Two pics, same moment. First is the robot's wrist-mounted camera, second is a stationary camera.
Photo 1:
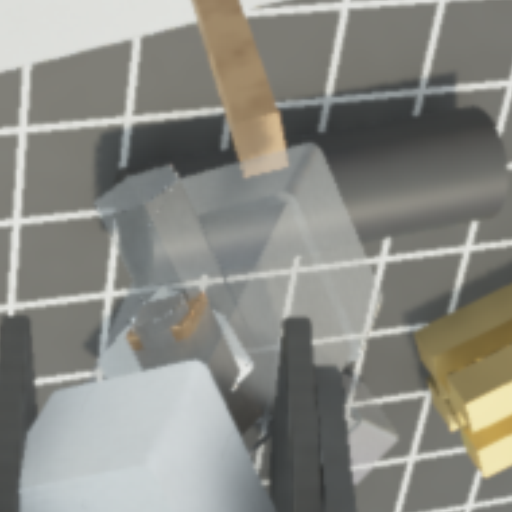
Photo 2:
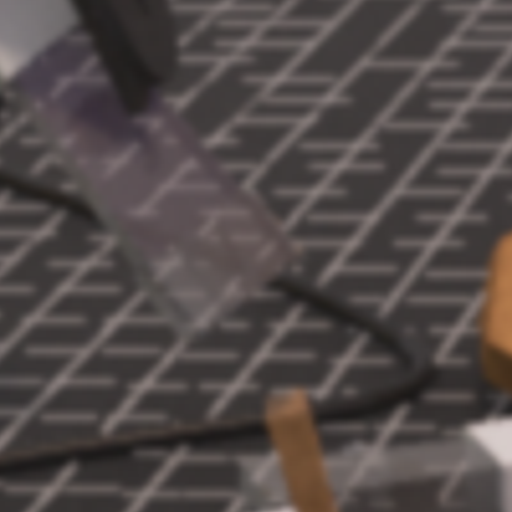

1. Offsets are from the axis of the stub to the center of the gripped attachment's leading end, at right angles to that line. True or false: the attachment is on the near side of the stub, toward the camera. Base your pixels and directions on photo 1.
False

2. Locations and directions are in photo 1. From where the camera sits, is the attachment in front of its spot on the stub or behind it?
behind

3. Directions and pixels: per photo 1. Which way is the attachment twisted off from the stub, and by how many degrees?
Counterclockwise, 15°

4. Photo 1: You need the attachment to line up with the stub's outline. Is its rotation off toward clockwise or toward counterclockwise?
It's off toward counterclockwise.

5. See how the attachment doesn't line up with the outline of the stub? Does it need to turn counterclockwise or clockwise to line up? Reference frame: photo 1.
clockwise

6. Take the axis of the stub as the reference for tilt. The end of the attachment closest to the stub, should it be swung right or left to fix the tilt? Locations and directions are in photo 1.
It should be swung left.

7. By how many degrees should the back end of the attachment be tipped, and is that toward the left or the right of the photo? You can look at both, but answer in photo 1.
22°, toward the right.

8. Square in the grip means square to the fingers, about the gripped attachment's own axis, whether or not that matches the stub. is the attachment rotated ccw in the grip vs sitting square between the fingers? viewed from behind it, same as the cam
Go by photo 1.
yes

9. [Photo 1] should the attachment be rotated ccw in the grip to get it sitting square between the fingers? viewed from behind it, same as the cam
no

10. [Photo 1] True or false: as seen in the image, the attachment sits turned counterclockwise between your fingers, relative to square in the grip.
True

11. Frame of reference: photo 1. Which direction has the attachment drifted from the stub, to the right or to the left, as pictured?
It has drifted to the left.

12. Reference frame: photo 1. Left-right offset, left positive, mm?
1.2 mm

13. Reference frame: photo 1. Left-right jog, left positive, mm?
-1.2 mm

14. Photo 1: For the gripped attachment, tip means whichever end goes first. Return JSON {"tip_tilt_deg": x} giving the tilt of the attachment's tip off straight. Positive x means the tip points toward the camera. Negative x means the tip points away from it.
{"tip_tilt_deg": -17}

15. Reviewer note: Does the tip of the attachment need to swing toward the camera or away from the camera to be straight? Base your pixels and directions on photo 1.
The tip needs to swing 17° toward the camera.

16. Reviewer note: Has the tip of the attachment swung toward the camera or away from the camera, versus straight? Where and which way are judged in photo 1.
The tip has swung 17° away from the camera.
